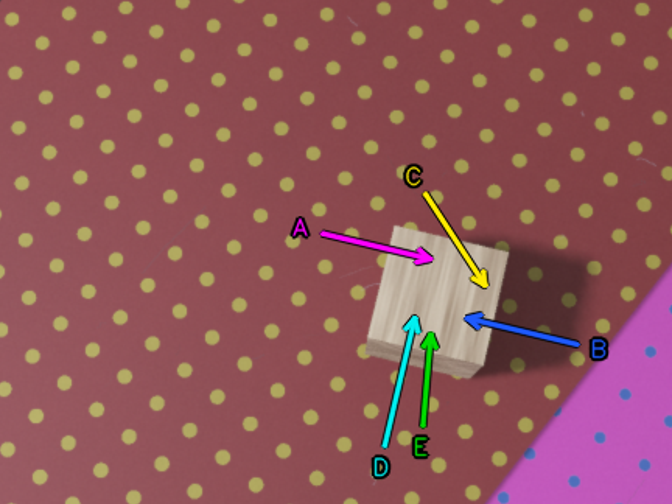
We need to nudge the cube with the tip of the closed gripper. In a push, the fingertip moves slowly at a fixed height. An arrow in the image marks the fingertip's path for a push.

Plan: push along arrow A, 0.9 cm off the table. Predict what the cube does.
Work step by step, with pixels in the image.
The push goes from [322, 233] to [430, 259].
In the image, it goes mostly right.
The center of mass is at [433, 305]. Projected to the push's height, it's at [430, 311].
The push's line passes above the center of mass.
Pushing right, above the center of mass, turns it clockwise.
Answer: It slides, and turns clockwise by about 35° (seen from above).
